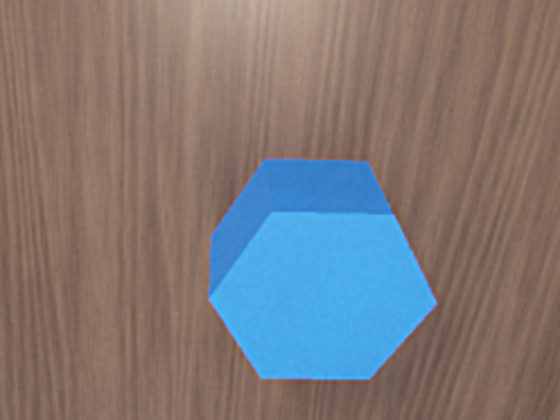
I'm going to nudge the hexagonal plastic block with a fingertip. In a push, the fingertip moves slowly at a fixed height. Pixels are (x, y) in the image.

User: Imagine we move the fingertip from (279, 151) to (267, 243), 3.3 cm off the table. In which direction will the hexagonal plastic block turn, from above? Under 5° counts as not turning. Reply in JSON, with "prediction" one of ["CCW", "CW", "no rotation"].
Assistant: {"prediction": "CCW"}

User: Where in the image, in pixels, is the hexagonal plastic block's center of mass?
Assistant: (315, 267)

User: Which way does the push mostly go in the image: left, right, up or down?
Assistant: down
